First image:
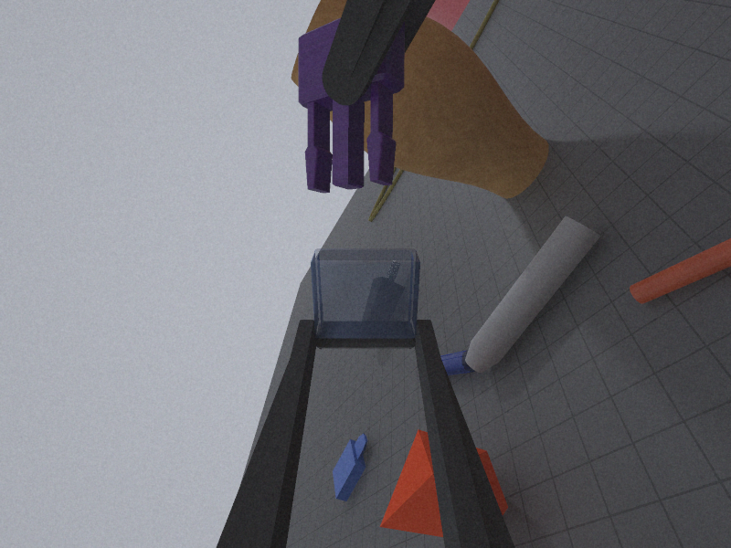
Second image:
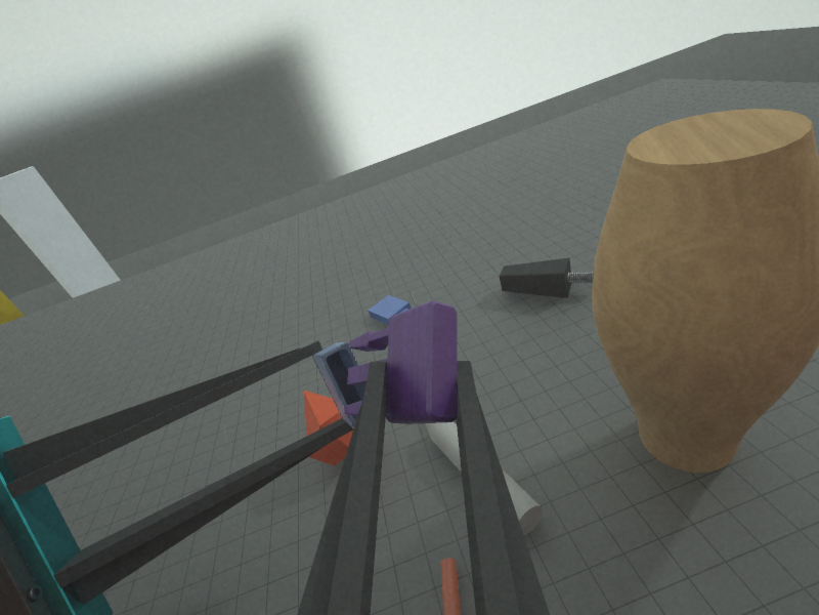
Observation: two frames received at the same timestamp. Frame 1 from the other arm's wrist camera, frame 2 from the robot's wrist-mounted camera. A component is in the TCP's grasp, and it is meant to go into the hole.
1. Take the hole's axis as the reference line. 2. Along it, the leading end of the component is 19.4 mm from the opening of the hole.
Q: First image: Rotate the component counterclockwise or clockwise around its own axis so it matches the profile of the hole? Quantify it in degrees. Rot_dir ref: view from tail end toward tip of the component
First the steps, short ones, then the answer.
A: Across its tip, its midline runs from (315, 191) to (385, 182)
Matched to the hole, that would run from (304, 186) to (391, 187)
So it's rolled about 34° clockwise
Answer: Counterclockwise, 34°
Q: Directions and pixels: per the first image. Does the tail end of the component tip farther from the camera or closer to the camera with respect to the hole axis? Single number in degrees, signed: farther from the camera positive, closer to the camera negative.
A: 22
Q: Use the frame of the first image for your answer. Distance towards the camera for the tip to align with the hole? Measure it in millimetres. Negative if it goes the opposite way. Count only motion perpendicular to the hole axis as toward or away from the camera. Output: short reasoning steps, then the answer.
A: Tip at (348, 187), hole at (365, 255)
Gap along the axis ≈ 19.4 mm
Pushed straight in, it lands at (349, 254)
Its miss has a component of 0.4 px farther from the camera
Scale that way ≈ 1.23 px/mm
Offset = 0.4 / 1.23 = 0.3 mm
Answer: 0.3
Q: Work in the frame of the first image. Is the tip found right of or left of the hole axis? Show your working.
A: Tip at (348, 187), hole at (365, 255)
Gap along the axis ≈ 19.4 mm
Pushed straight in, it lands at (349, 254)
Its miss has a component of 15.9 px left
Scale that way ≈ 3.47 px/mm
Offset = 15.9 / 3.47 = 4.6 mm
Answer: Left
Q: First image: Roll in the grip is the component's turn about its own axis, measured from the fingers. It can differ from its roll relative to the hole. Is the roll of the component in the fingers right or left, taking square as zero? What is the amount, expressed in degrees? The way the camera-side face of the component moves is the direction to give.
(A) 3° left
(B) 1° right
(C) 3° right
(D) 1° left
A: A
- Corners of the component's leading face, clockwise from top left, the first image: (306, 189), (378, 179), (393, 184), (323, 193)
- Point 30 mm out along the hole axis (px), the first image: (365, 145)
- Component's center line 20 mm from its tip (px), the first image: (348, 111)
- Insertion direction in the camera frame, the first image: [0.00, 0.92, 0.40]
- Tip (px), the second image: (356, 377)
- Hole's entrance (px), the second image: (351, 385)
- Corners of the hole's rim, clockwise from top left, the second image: (324, 357), (345, 347), (377, 413), (356, 424)
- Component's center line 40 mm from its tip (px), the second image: (439, 360)
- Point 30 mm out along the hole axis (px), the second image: (369, 394)
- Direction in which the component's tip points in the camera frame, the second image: [-0.61, 0.23, 0.76]
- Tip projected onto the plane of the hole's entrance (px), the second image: (346, 374)
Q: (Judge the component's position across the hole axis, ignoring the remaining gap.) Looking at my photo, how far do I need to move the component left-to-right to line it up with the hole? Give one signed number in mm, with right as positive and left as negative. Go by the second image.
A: +1.8 mm
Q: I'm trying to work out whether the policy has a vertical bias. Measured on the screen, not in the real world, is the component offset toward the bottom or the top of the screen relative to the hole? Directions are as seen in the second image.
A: Top
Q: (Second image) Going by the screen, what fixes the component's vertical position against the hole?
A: Bring it lower
